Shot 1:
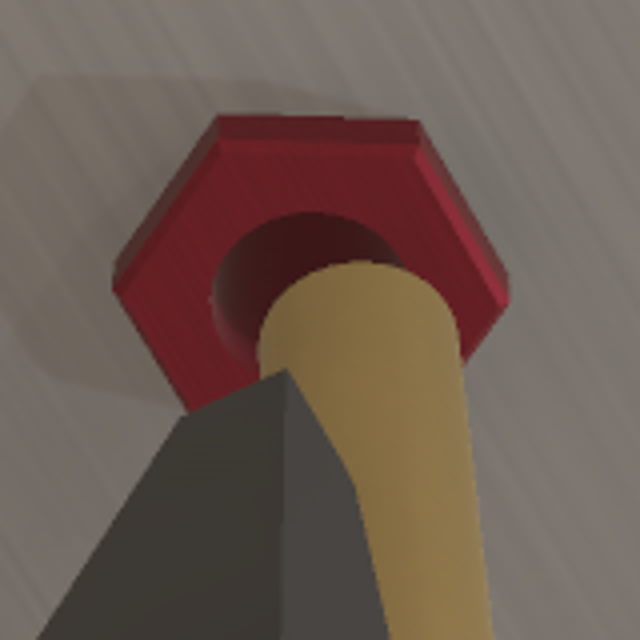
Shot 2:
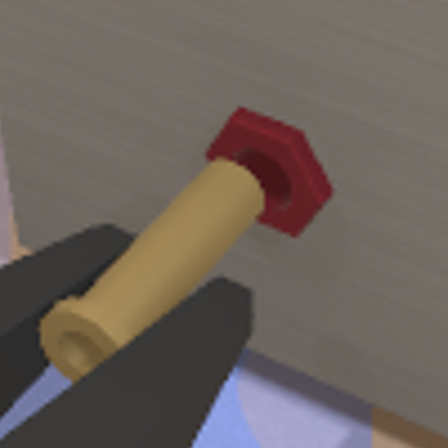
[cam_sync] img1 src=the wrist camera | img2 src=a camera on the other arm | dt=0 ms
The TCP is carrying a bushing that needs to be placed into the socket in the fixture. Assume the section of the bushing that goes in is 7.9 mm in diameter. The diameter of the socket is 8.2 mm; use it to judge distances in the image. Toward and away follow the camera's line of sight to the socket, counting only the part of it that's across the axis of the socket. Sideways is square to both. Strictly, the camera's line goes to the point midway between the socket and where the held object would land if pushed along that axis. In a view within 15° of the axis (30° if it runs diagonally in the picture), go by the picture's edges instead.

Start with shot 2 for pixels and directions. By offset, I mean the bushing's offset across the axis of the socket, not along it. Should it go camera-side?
No.
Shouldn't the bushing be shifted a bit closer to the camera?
No
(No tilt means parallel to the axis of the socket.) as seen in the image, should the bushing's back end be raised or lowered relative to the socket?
it should be raised.
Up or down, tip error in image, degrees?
Up 3°
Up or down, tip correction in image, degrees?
Down 3°
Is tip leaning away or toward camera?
away
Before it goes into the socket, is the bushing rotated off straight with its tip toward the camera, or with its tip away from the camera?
It's rotated with its tip away from the camera.
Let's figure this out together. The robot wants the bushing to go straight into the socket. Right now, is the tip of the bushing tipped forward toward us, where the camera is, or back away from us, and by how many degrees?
Back away from us, 2 degrees.
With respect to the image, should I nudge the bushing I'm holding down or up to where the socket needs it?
down
